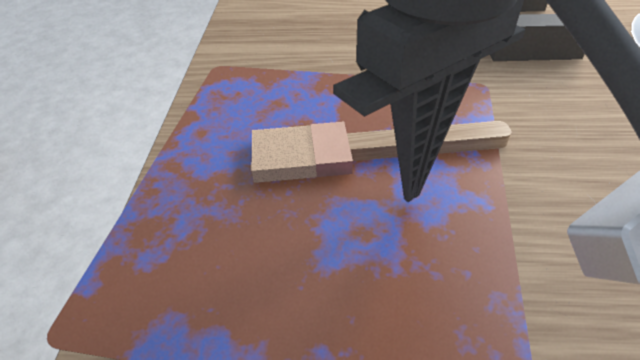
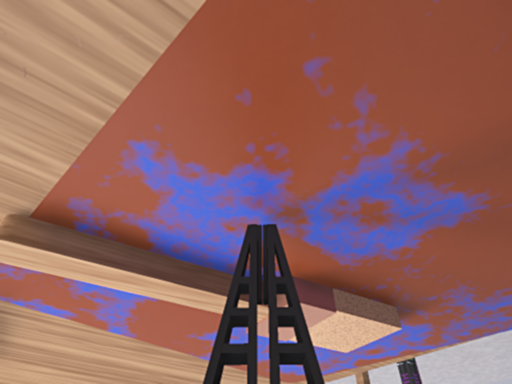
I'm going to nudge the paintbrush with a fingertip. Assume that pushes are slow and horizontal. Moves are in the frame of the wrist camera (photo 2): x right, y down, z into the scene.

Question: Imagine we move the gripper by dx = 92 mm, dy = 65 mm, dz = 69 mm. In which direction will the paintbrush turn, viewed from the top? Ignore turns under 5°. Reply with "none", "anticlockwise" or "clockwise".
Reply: none
